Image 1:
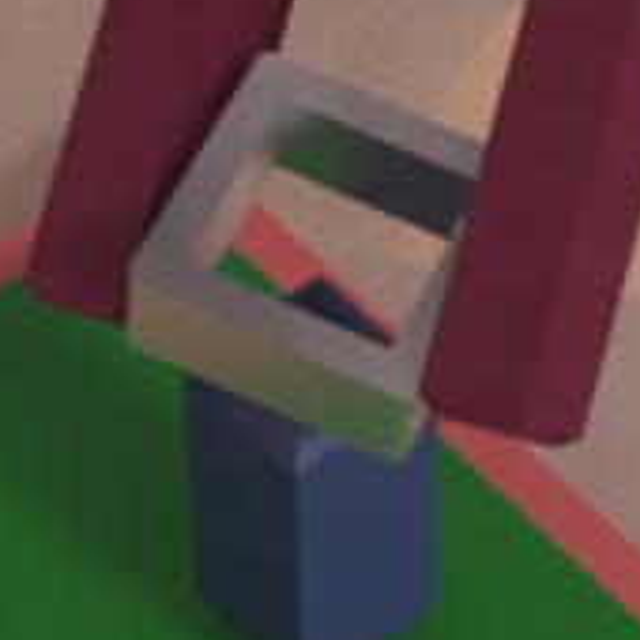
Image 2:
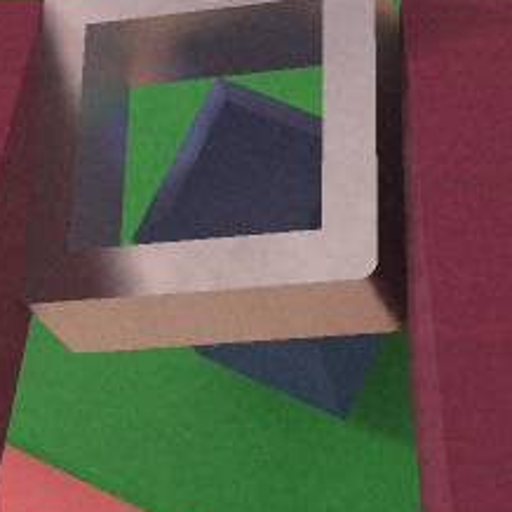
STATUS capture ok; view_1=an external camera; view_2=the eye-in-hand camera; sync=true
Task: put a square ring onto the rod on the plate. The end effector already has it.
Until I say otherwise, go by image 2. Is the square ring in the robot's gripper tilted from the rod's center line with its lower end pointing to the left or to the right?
right
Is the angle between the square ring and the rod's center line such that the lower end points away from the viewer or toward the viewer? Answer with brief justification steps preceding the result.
If it were straight, the square ring would be seen about 22° from end-on
It's seen about 30° from end-on
Its top leans 30 - 22 = 8° away from the viewer, so its lower end points toward the viewer
Answer: toward
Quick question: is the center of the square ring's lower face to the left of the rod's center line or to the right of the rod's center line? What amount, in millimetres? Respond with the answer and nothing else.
1.1 mm left
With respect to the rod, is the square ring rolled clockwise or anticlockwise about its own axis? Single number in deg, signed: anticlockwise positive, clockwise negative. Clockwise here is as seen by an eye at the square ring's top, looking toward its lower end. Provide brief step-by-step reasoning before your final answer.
Across its lower end, its midline runs from (77, 196) to (406, 165)
Matched to the rod, that would run from (97, 130) to (391, 236)
So it's rolled about 25° anticlockwise
Answer: 25
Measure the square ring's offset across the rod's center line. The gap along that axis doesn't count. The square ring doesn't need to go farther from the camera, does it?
Yes, it does.
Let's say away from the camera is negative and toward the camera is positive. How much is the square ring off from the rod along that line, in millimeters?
+1.7 mm
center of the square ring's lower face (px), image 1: (325, 287)
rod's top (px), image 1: (308, 353)
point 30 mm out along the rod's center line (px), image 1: (300, 51)
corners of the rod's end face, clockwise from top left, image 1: (221, 348), (316, 285), (395, 358), (299, 423)
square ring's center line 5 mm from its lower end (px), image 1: (331, 247)
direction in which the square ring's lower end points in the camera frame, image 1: [-0.14, 0.63, 0.76]
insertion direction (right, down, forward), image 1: [-0.03, 0.73, 0.68]
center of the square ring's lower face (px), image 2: (237, 181)
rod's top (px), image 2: (256, 180)
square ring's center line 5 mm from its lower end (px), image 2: (214, 145)
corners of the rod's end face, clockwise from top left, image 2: (225, 99), (345, 147), (288, 265), (167, 213)
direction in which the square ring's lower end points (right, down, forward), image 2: [0.31, 0.50, 0.81]
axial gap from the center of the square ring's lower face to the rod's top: 5.1 mm
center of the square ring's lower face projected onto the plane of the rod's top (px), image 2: (249, 209)
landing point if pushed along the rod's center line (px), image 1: (326, 335)
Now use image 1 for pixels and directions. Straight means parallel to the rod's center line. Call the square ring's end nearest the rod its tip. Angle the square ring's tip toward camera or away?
toward
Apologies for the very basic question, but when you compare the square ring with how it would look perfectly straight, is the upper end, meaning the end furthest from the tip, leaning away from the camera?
No
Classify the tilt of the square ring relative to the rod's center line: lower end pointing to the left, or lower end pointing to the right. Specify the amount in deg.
6 degrees left
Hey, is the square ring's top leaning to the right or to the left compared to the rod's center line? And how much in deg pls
6 degrees right
